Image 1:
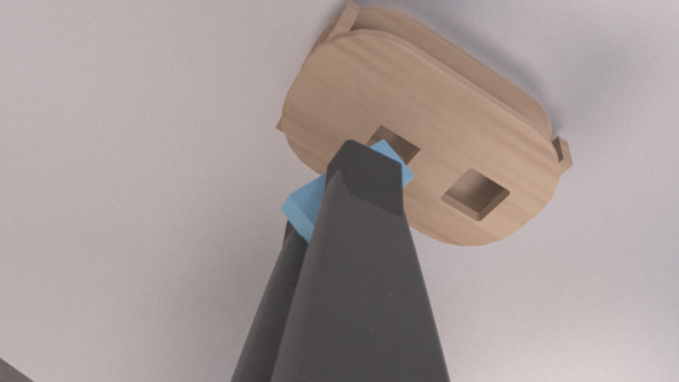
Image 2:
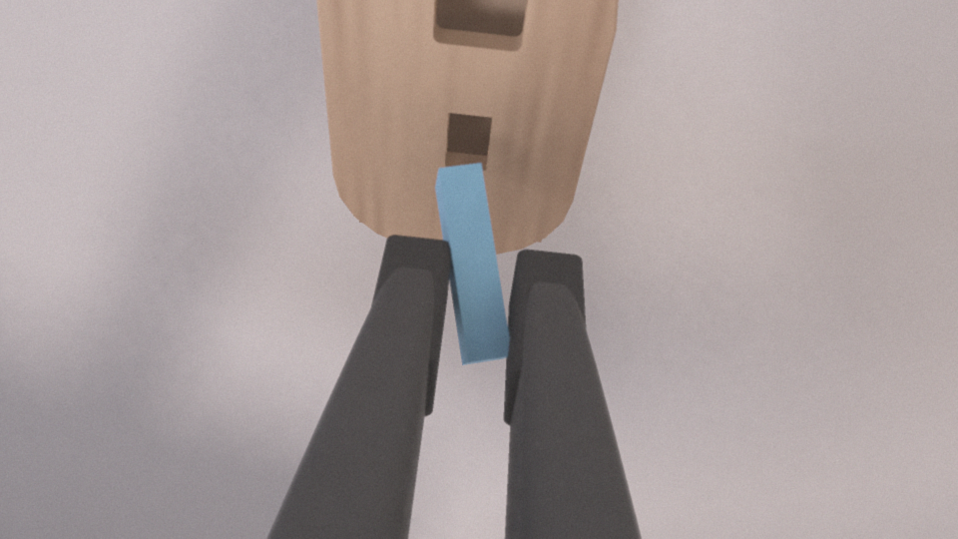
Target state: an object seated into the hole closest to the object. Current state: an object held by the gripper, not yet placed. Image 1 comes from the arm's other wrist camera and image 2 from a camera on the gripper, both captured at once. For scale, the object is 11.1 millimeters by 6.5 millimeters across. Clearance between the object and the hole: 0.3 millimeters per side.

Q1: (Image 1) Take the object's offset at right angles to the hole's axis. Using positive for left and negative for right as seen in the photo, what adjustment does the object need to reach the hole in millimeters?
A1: +1 mm

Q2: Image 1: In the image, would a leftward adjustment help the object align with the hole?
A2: Yes

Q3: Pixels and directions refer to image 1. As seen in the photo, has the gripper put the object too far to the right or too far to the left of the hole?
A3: It has put it too far to the right.

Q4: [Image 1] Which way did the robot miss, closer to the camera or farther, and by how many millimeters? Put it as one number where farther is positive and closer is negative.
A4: -1 mm

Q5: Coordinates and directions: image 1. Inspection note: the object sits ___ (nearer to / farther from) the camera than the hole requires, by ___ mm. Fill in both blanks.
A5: Nearer to, 1 mm

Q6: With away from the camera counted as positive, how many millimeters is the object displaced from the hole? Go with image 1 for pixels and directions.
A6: -1 mm

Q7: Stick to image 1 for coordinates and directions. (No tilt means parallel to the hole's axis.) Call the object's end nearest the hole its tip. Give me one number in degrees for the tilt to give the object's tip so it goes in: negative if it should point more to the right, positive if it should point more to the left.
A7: +33°

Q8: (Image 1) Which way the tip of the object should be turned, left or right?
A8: It should be turned to the left.

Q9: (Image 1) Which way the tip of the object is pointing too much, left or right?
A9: It points too much to the right.
